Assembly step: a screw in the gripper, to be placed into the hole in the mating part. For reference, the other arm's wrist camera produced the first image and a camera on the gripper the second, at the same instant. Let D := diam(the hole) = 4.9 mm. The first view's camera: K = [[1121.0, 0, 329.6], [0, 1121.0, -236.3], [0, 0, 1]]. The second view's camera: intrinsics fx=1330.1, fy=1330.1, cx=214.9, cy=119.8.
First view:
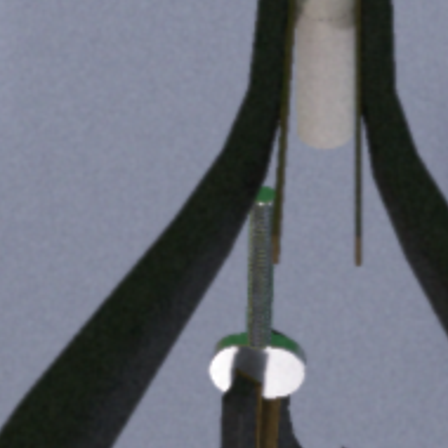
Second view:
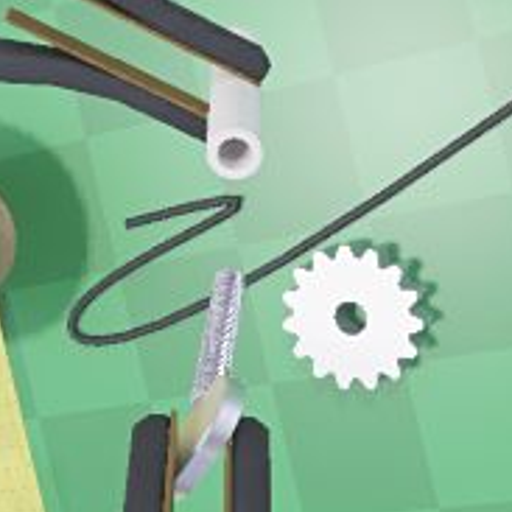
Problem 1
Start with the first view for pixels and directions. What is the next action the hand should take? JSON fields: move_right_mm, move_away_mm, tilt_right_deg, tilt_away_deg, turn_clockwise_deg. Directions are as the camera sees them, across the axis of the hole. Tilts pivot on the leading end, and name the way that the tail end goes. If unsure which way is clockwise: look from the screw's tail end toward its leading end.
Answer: {"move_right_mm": 8.9, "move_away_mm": -5.4, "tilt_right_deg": 3, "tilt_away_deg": 4, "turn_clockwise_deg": 0}
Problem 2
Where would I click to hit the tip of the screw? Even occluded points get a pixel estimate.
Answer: [263, 194]
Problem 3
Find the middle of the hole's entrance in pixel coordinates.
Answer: [325, 128]
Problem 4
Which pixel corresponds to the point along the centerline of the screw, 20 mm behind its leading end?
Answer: [260, 300]
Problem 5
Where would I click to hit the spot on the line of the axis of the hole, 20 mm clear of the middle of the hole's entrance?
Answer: [325, 238]
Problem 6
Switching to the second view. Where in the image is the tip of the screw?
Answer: [229, 279]
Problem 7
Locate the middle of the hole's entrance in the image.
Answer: [234, 153]
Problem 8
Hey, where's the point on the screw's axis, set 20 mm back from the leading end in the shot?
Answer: [214, 367]
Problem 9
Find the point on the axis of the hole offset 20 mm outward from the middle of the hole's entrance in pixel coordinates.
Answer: [233, 222]
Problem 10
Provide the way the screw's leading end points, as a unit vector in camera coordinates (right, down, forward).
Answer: [0.10, -0.41, 0.91]
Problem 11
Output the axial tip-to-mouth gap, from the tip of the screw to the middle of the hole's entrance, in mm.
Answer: 16.6
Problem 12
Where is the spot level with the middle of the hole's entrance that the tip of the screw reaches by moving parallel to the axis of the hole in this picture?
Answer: [231, 219]
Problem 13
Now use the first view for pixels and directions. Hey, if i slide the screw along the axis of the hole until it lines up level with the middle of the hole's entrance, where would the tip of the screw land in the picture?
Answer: [260, 103]
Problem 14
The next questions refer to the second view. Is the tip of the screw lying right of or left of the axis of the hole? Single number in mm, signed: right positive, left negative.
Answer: -0.2
